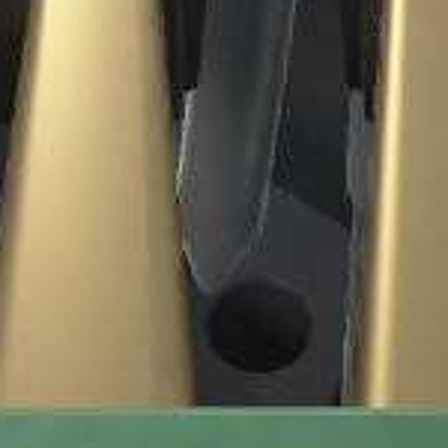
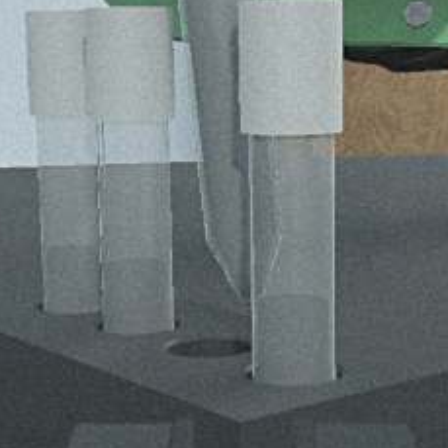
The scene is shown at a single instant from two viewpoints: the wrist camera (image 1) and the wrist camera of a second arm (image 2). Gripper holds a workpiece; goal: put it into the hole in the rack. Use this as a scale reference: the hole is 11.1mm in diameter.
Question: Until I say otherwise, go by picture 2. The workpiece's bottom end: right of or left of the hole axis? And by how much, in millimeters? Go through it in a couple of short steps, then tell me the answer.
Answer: Lower end at (252, 303), hole at (210, 345)
Gap along the axis ≈ 5.4 mm
Pushed straight in, it lands at (252, 346)
Its miss has a component of 42.9 px right
Scale that way ≈ 8.04 px/mm
Offset = 42.9 / 8.04 = 5.3 mm
Answer: Right, 5.3 mm
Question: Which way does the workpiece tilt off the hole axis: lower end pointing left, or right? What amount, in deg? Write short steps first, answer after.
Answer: Lower end at (252, 303)
30 mm back along its center line: (225, 60)
If it were straight, that would be at (248, 58)
The difference has a component of 23.5 px left
At about 8.38 px/mm, that's 23.5 / 8.38 = 2.8 mm
Its tail end leans asin(2.8 / 30) = 5° that way, so its lower end points right
Answer: Right, 5°
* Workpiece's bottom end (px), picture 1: (209, 284)
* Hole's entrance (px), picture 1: (259, 322)
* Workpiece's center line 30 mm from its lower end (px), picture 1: (242, 38)
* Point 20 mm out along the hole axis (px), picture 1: (264, 167)
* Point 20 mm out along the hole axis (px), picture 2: (206, 186)
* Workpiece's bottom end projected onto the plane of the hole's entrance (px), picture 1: (208, 325)
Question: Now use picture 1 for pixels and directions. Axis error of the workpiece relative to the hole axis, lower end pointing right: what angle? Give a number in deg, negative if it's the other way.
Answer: -5
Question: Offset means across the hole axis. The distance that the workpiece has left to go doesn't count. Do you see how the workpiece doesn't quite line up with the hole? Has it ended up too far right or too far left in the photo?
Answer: It's ended up too far left.
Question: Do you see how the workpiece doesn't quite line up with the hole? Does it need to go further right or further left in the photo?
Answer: It needs to go further right.
